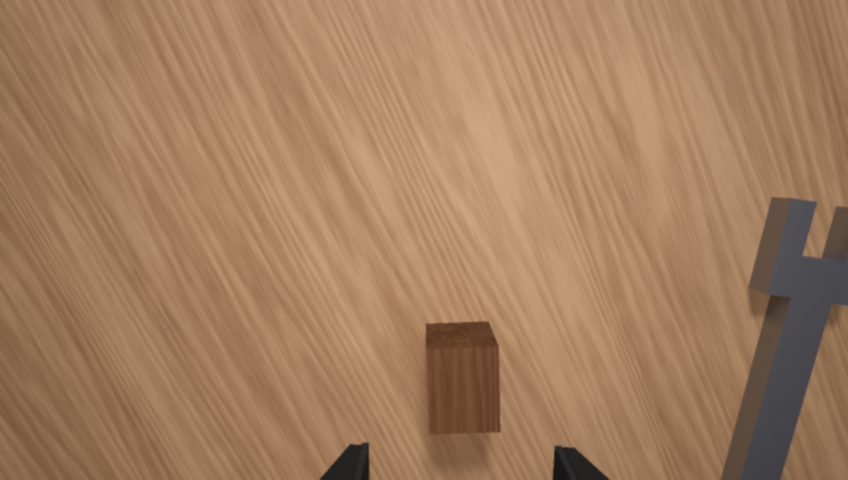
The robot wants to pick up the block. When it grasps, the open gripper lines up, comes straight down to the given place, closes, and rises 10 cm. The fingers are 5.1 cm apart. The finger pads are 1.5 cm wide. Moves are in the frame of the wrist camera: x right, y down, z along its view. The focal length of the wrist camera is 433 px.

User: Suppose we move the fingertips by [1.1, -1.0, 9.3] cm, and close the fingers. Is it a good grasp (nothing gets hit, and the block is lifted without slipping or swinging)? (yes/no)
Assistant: yes

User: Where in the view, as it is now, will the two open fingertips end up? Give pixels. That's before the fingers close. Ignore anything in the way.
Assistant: [414, 347] and [518, 348]

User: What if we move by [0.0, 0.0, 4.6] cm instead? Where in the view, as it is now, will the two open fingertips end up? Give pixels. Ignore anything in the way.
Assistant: [384, 404] and [516, 405]

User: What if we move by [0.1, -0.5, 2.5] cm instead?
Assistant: [382, 412] and [534, 414]

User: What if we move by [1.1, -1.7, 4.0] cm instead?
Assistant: [413, 364] and [551, 366]

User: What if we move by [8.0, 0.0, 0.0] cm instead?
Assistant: [655, 466] and [839, 469]

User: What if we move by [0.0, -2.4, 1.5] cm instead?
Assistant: [375, 366] and [538, 368]

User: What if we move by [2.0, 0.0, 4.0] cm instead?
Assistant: [435, 410] and [572, 411]

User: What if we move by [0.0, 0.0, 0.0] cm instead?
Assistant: [368, 466] and [551, 469]
